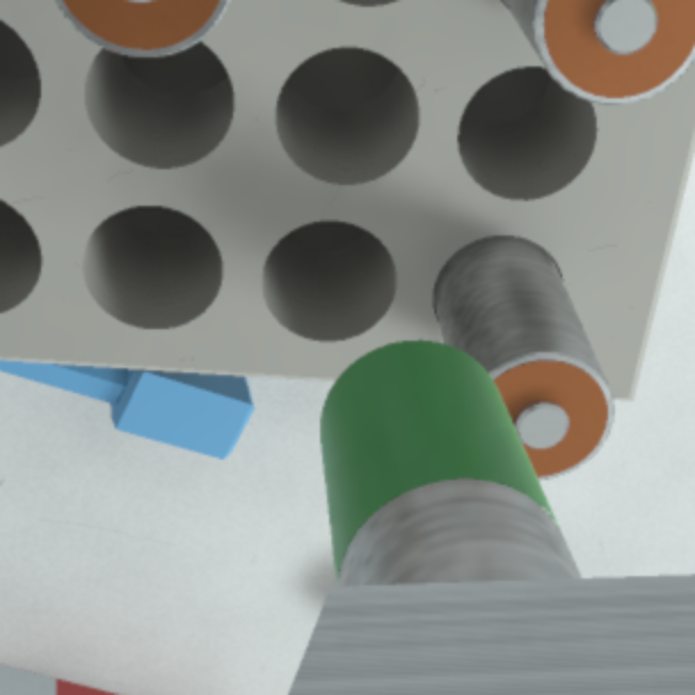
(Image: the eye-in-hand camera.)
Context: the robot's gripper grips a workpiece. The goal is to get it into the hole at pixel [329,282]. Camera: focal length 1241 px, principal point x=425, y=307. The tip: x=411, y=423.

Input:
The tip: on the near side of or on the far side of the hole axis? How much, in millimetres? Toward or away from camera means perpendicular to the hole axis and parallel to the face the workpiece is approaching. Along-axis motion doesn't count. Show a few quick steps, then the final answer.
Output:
Tip at x=411, y=423, hole at x=329, y=282
Gap along the axis ≈ 41.1 mm
Pushed straight in, it lands at x=377, y=213
Its miss has a component of 63.5 px to the near side
Scale that way ≈ 8.42 px/mm
Offset = 63.5 / 8.42 = 7.5 mm
So: Near side, 7.5 mm
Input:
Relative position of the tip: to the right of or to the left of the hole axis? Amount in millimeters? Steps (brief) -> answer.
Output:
Tip at x=411, y=423, hole at x=329, y=282
Gap along the axis ≈ 41.1 mm
Pushed straight in, it lands at x=377, y=213
Its miss has a component of 55.3 px right
Scale that way ≈ 9.29 px/mm
Offset = 55.3 / 9.29 = 6.0 mm
So: Right, 6.0 mm
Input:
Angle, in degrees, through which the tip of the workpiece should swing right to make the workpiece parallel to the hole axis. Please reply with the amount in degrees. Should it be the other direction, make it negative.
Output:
+2
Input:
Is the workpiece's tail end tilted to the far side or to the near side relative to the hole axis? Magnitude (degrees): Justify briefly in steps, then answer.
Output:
Tip at x=411, y=423
20 mm back along its center line: x=450, y=563
If it were straight, that would be at x=440, y=596
The difference has a component of 30.1 px to the near side
At about 12.43 px/mm, that's 30.1 / 12.43 = 2.4 mm
Its tail end leans asin(2.4 / 20) = 7° that way, so its tip points to the far side
So: Near side, 7 deg
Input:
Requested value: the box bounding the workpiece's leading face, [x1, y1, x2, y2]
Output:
[319, 338, 502, 504]
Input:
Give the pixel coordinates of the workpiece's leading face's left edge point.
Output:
x=320, y=436
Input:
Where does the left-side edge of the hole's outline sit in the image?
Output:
x=262, y=290
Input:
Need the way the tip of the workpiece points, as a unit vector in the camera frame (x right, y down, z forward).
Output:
[-0.13, -0.35, 0.93]
